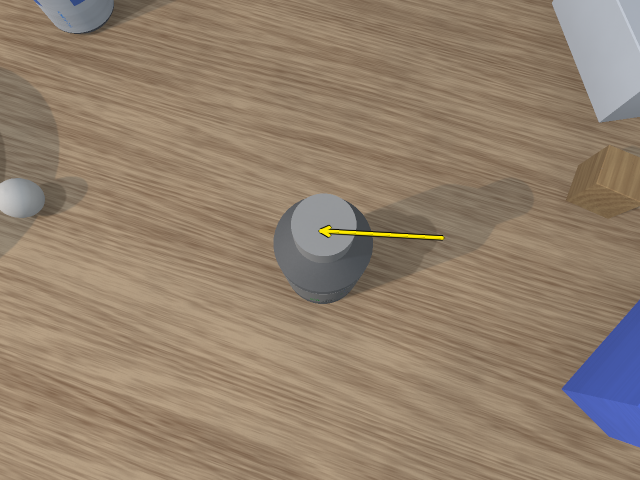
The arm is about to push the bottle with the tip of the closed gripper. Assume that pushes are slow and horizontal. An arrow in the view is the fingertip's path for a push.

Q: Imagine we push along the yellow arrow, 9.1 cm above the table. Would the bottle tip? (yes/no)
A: yes
